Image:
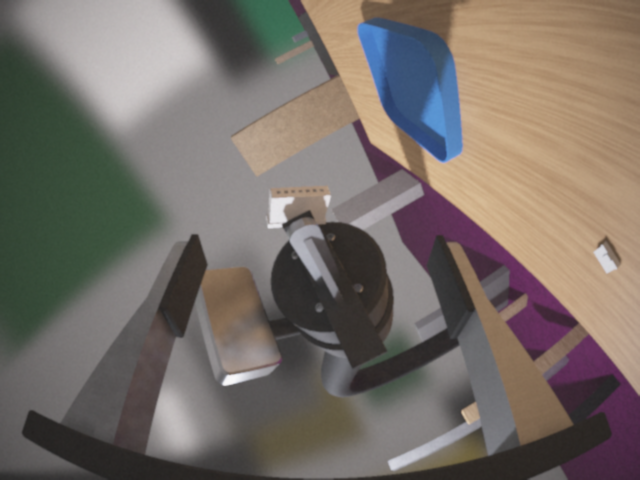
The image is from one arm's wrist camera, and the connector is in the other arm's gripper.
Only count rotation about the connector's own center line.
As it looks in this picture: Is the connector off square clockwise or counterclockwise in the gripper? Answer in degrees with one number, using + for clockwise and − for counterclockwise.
10
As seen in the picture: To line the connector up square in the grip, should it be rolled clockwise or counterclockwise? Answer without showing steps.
counterclockwise
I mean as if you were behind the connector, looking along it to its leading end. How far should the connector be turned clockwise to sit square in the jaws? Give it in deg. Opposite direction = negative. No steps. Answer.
10
